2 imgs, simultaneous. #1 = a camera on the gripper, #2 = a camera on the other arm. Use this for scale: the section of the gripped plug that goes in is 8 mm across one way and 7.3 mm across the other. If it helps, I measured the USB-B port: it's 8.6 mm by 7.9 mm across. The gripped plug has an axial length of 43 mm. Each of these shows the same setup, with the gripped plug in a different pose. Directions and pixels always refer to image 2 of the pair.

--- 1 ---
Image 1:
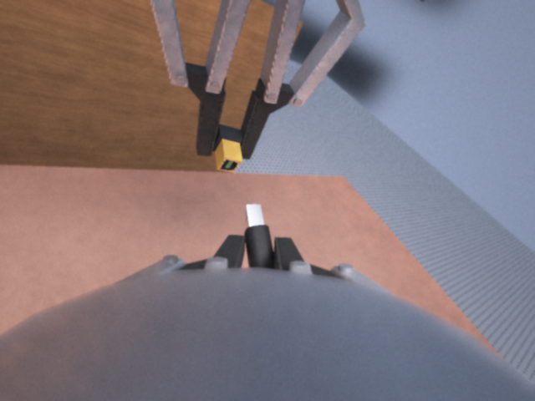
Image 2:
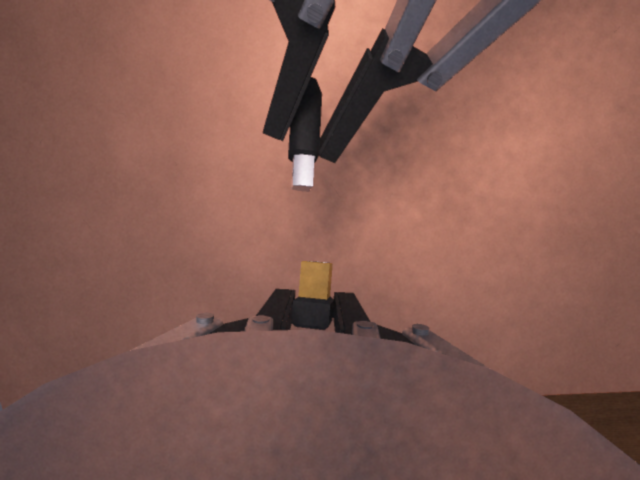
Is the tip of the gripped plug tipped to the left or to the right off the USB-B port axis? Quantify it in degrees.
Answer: Right, 1.7°

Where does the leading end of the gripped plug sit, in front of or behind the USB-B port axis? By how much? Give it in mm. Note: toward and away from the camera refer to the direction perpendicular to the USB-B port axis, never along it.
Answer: In front, 2 mm
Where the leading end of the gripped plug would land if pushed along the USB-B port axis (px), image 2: (295, 260)
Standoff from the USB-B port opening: 27 mm

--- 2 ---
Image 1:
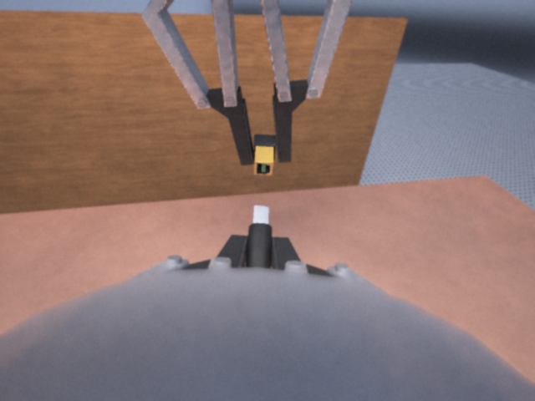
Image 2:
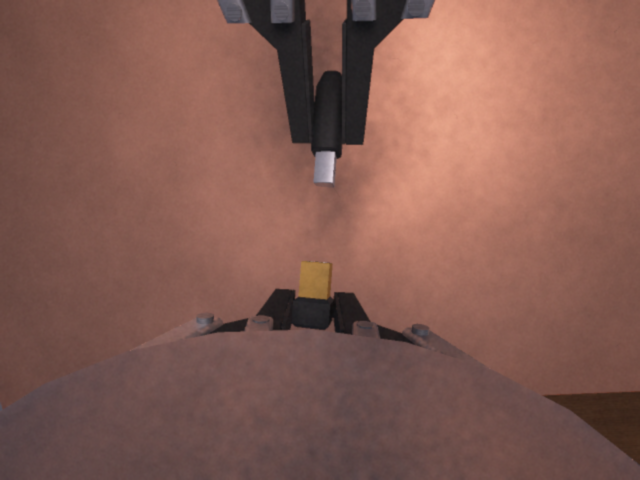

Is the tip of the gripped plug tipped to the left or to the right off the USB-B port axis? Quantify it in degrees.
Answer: 0.0°

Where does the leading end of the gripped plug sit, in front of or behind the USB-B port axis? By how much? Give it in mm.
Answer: 0 mm
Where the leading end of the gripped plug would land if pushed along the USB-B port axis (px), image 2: (317, 261)
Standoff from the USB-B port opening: 30 mm

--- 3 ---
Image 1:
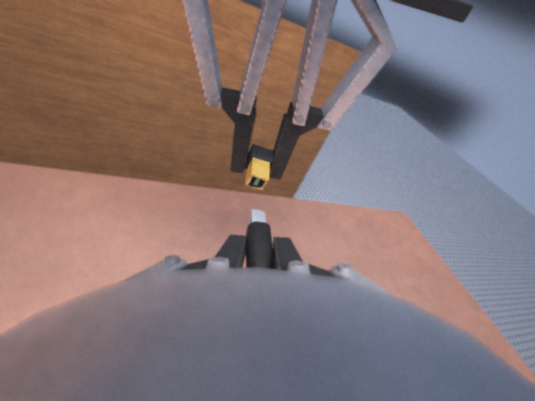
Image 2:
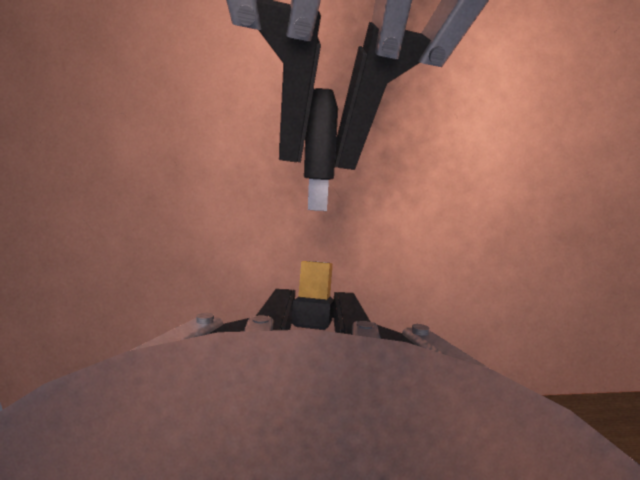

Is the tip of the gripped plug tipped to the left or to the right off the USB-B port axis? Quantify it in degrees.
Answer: Right, 1.7°

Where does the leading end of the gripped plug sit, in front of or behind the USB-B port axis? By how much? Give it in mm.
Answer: Behind, 3 mm
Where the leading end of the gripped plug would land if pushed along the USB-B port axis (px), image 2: (312, 261)
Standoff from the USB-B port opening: 20 mm
